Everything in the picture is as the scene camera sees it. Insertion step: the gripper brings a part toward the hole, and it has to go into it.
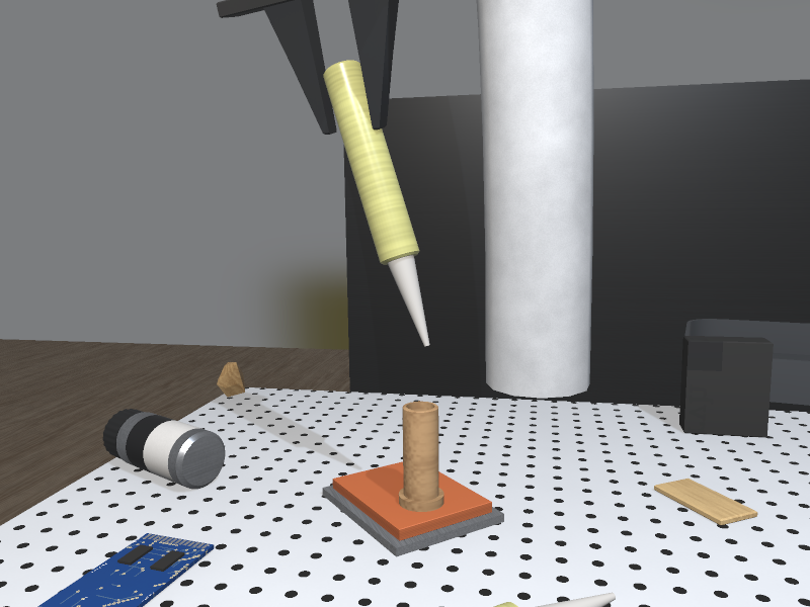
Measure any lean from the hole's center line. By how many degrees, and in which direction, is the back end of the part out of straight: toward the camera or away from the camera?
10°, away from the camera
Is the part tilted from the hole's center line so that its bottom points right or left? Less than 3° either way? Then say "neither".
Right
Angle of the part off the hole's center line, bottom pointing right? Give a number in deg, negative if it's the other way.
17
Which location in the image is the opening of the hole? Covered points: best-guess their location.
(420, 406)
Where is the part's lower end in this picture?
(427, 345)
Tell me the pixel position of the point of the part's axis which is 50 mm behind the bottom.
(389, 224)
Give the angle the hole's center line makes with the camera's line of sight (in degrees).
73°
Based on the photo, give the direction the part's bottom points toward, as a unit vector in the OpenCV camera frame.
[0.29, 0.96, -0.04]
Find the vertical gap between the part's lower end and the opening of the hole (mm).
25 mm
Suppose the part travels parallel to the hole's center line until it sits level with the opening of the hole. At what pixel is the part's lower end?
(427, 406)
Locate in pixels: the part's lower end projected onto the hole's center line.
(419, 345)
